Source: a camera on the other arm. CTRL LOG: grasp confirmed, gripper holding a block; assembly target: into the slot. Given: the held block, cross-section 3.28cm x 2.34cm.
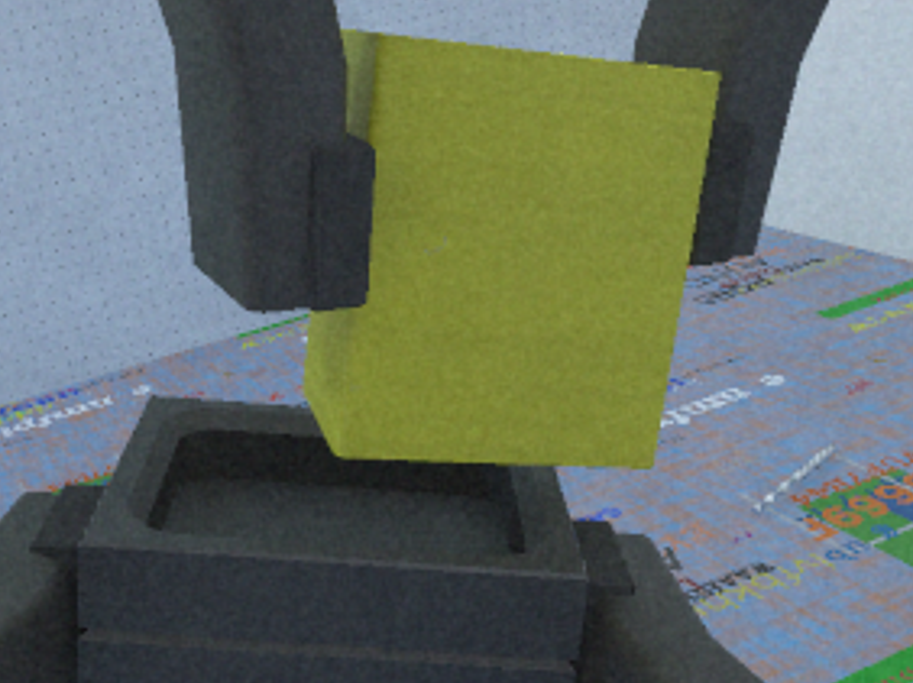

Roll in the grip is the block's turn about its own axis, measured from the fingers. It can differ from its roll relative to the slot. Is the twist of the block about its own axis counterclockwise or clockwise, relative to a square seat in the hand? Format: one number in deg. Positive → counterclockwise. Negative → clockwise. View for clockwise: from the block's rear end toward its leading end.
-16
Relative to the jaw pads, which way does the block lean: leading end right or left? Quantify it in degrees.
6° left
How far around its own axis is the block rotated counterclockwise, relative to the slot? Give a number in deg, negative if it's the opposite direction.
11
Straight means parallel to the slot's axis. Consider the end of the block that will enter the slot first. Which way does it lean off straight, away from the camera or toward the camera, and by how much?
Toward the camera, 5°
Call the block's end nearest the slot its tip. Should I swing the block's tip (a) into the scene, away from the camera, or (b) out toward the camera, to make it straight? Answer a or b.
a
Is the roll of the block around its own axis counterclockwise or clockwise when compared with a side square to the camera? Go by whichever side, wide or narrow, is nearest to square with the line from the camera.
Counterclockwise
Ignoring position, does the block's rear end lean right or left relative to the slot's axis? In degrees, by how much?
1° right
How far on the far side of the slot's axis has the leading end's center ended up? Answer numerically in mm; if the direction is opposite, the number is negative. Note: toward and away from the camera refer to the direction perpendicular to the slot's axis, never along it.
-4.8
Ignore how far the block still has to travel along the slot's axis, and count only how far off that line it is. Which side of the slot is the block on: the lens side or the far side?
the lens side
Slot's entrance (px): (342, 474)
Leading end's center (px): (469, 426)
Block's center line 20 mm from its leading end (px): (494, 239)
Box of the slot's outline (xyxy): [139, 411, 533, 549]
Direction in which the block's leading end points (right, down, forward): [-0.11, 0.96, 0.26]
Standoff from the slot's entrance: 8.9 mm
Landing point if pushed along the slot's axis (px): (461, 503)
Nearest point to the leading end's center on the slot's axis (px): (348, 399)
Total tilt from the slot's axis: 5°
